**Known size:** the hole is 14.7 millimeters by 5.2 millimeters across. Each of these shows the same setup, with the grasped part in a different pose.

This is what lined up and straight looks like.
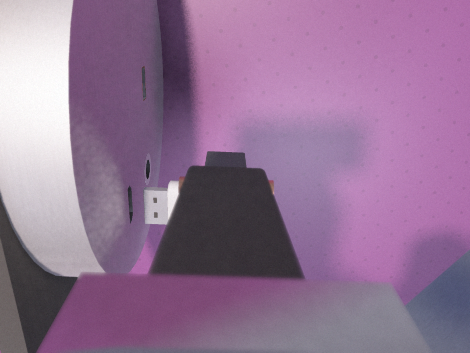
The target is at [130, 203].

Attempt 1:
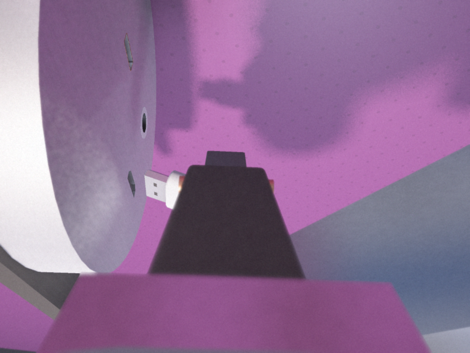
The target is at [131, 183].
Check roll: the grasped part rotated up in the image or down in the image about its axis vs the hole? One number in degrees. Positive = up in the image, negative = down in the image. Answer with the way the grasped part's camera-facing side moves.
2
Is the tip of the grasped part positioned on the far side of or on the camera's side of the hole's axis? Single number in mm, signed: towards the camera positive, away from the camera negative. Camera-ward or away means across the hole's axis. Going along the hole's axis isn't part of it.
9
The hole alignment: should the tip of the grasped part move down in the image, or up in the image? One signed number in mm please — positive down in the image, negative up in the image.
1
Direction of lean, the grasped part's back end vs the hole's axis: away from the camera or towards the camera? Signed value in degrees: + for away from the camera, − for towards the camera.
-5
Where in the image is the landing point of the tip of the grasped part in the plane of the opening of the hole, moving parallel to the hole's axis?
[126, 180]
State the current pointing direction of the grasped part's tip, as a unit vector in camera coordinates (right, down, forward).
[-0.95, -0.32, 0.07]

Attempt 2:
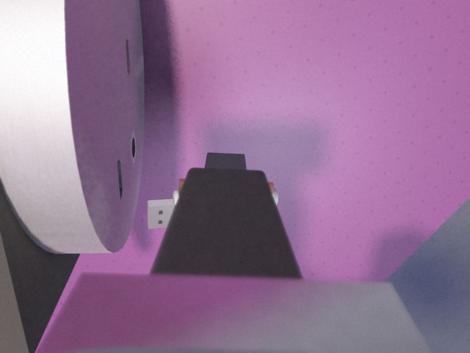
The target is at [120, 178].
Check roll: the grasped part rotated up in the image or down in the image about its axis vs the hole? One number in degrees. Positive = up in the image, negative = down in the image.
-26
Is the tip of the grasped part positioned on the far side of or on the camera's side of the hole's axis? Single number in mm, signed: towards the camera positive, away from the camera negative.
3
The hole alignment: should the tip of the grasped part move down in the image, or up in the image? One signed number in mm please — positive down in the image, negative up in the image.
-12
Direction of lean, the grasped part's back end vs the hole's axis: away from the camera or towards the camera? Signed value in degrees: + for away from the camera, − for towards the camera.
8
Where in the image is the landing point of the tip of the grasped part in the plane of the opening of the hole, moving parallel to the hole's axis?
[117, 213]
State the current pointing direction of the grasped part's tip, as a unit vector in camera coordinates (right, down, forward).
[-0.97, 0.05, -0.25]

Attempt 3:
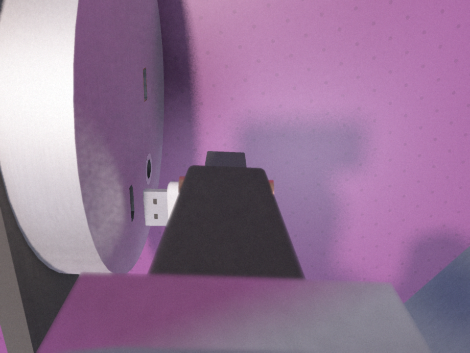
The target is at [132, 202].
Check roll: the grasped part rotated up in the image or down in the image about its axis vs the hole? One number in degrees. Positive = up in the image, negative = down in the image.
2
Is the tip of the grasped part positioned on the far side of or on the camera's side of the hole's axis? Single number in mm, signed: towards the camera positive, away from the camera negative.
2
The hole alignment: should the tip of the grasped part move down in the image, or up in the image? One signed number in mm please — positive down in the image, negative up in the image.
-1
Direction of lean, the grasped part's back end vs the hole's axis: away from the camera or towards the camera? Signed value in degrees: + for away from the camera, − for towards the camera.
-1
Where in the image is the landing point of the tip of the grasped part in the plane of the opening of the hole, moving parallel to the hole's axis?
[130, 205]
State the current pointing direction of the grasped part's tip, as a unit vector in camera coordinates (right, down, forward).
[-1.00, -0.02, -0.01]

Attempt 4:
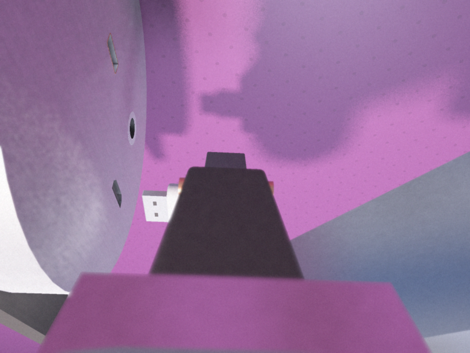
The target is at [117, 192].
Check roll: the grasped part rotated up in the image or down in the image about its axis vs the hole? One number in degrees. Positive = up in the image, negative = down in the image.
12
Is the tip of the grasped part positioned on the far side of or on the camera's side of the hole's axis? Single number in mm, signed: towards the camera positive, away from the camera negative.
2
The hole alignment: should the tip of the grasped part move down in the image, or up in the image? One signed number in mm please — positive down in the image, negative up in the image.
-4
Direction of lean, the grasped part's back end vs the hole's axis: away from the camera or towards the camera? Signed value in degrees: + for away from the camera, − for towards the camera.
0
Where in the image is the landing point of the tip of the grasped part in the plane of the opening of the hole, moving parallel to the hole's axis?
[115, 203]
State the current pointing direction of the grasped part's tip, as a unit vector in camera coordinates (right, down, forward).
[-1.00, -0.04, -0.03]

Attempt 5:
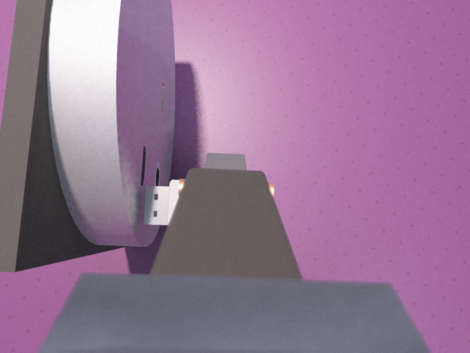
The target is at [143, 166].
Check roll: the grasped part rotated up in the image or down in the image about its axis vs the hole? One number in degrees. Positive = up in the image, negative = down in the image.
-3
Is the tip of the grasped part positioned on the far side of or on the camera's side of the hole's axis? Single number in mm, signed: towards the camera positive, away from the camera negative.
0
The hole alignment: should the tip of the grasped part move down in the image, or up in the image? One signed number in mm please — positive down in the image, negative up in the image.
-14
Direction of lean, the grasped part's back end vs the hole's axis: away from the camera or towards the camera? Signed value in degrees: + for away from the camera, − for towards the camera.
1
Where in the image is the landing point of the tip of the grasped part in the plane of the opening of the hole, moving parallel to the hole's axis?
[141, 204]
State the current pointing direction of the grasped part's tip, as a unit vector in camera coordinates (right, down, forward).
[-1.00, -0.03, -0.05]
